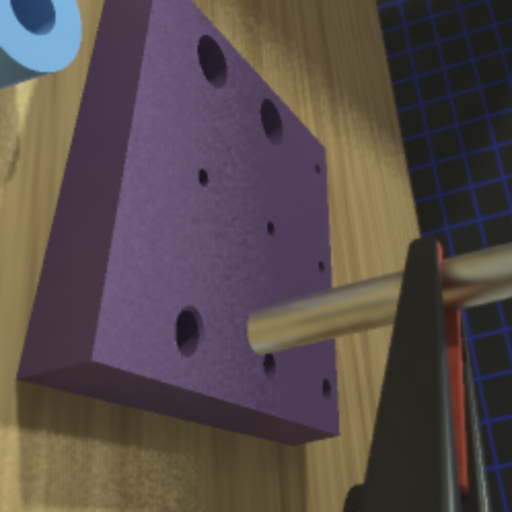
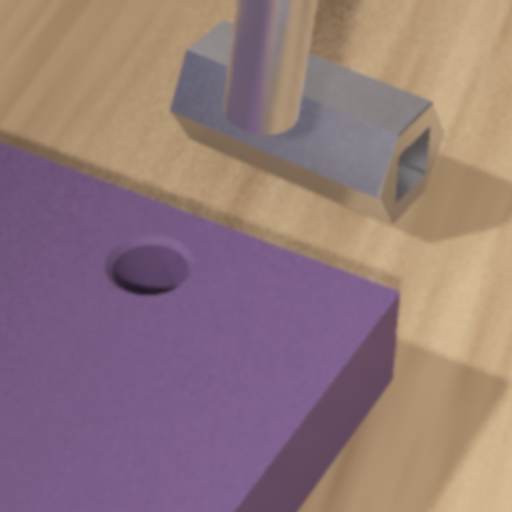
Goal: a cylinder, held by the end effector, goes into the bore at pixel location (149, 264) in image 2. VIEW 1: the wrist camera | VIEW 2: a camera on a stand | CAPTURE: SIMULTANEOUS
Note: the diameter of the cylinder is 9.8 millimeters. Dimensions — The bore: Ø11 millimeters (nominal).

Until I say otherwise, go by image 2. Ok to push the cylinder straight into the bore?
Not yet. Swing the cylinder's tail end 7 degrees left, pivoting on its leading end. Shift the cylinder 15.8 mm left. Then push it straight in.
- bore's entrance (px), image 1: (190, 332)
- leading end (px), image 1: (260, 330)
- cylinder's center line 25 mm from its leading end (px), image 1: (361, 305)
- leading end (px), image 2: (260, 111)
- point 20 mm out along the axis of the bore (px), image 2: (141, 152)
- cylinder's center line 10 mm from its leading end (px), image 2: (270, 47)
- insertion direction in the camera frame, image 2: [0.00, 0.69, 0.73]
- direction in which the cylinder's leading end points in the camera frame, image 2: [-0.12, 0.67, 0.73]
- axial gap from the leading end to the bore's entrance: 26.3 mm
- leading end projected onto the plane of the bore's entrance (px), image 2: (261, 263)
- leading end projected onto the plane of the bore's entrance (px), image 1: (153, 356)

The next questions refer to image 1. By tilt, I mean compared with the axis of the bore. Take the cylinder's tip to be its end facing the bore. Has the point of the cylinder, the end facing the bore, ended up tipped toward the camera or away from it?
Away from it

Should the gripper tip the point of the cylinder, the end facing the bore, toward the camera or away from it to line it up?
Toward the camera
